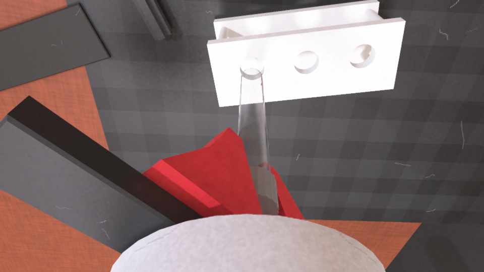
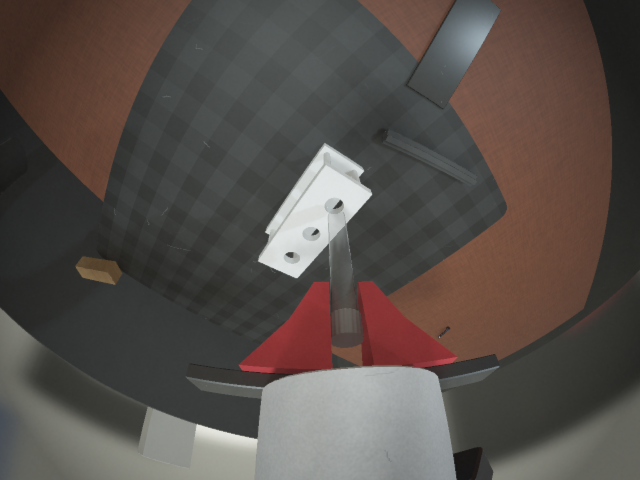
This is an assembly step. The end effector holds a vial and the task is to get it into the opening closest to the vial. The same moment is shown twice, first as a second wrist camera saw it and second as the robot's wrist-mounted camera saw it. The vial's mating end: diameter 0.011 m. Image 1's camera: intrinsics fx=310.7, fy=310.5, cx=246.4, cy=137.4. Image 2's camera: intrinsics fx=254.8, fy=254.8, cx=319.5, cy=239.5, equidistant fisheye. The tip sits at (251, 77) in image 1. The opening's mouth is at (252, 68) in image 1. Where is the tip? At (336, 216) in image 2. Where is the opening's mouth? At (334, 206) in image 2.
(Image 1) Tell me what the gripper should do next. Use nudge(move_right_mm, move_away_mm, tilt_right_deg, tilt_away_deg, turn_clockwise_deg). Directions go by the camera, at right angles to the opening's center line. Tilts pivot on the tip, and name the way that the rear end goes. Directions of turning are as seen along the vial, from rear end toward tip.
nudge(0.4, 0.6, 0, 0, 0)
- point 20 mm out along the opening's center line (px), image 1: (252, 86)
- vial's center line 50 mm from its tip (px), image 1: (252, 137)
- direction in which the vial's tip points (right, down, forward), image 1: [0.00, -0.59, 0.80]
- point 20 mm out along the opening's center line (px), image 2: (335, 223)
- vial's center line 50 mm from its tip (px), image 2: (341, 276)
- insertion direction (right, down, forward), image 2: [0.00, -0.64, 0.77]
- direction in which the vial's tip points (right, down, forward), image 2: [0.00, -0.64, 0.77]
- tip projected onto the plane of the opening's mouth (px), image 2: (335, 206)
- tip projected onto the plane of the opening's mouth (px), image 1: (251, 67)
